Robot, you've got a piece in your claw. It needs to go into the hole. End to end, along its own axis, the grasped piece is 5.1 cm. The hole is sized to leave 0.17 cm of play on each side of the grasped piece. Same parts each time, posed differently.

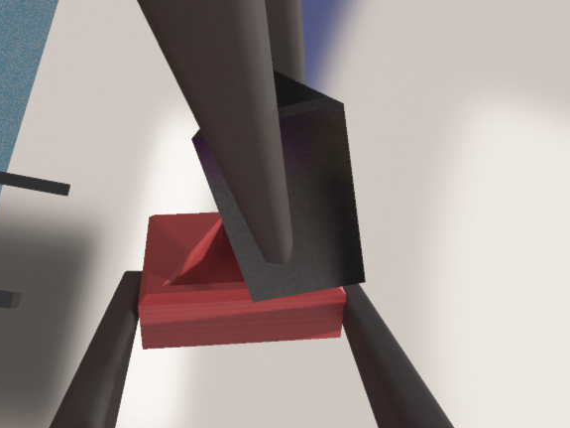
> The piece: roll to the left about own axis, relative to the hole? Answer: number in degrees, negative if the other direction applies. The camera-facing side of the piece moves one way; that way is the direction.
4
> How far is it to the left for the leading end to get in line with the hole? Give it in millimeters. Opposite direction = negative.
19.1
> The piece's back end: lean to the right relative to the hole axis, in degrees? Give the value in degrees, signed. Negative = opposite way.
-13
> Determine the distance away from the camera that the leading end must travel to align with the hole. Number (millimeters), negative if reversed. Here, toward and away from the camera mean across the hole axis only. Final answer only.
10.7
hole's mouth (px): [228, 257]

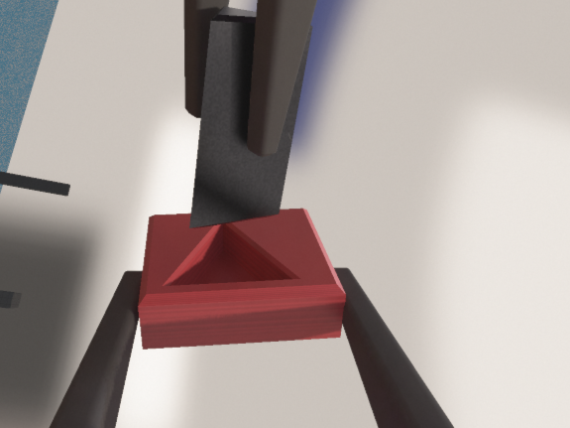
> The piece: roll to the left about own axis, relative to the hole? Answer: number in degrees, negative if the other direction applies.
-22
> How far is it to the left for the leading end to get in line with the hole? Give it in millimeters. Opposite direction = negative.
-1.5
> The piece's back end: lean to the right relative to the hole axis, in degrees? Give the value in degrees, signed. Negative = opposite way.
7
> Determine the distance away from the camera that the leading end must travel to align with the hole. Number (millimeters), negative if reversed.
-2.7
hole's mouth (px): [228, 257]

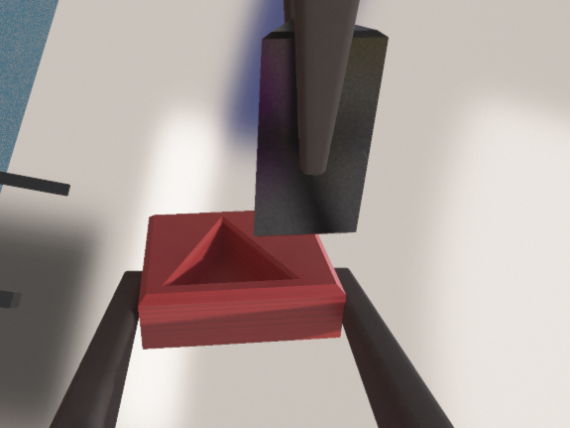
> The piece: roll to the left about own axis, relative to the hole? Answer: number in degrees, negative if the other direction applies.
1
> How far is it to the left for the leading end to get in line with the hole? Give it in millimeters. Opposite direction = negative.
18.1
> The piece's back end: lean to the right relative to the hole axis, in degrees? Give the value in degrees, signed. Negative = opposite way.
1
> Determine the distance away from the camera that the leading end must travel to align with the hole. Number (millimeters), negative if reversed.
-2.3
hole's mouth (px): [228, 257]

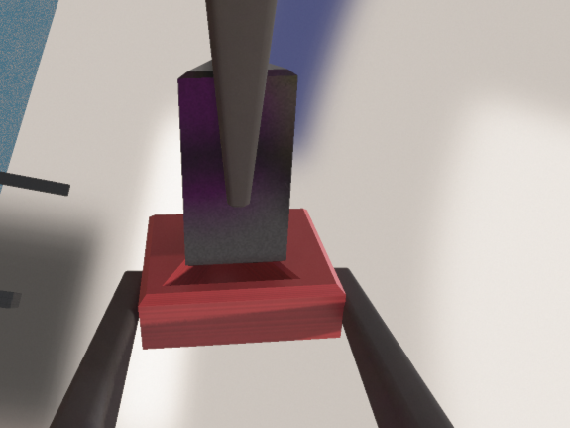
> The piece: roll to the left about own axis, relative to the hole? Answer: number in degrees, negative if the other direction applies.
0
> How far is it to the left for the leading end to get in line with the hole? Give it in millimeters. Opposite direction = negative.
1.3
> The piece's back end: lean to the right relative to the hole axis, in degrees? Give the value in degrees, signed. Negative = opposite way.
0
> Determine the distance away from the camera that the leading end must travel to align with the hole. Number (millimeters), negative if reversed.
-0.2
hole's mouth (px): [228, 257]

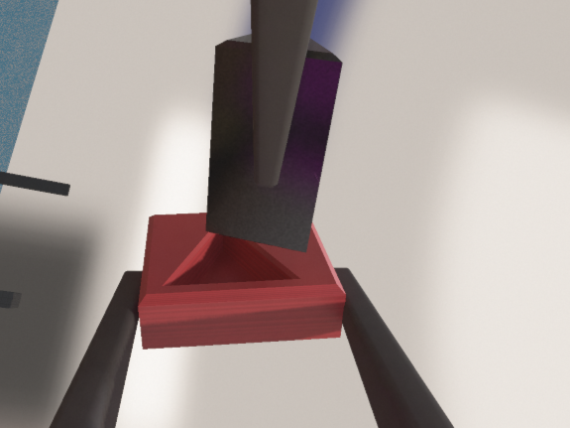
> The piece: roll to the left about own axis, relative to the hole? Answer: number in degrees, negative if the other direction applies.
18
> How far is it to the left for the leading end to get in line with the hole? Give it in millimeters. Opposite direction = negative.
8.2
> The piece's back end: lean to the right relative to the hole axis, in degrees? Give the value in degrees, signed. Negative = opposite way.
4
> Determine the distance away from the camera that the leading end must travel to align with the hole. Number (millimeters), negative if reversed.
-1.3
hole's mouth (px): [228, 257]

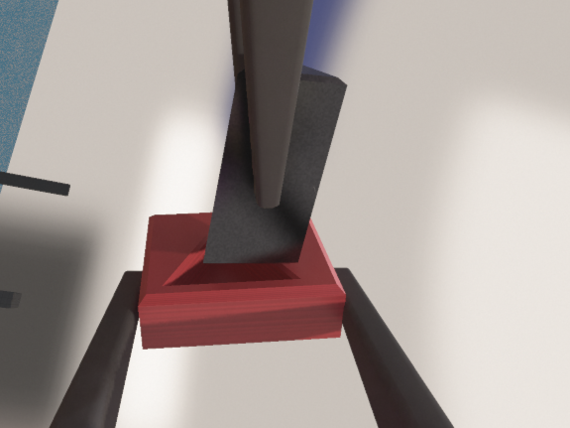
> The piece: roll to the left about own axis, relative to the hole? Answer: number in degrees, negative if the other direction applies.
-8
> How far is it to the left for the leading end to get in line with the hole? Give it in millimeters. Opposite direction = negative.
4.1
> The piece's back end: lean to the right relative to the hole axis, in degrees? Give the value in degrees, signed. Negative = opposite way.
10
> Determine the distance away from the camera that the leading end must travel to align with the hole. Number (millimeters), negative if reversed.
-0.6
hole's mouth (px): [228, 257]

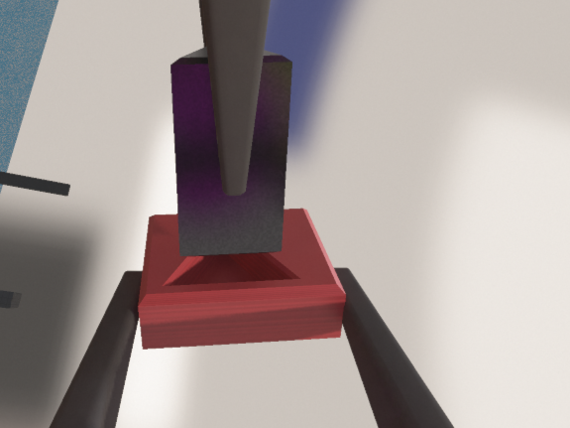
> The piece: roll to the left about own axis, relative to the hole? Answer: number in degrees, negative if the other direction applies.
0
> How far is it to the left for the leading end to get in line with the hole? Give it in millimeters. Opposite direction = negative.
0.0
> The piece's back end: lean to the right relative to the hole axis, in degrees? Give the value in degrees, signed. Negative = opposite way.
0
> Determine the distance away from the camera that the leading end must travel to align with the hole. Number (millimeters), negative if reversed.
0.0
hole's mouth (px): [228, 257]
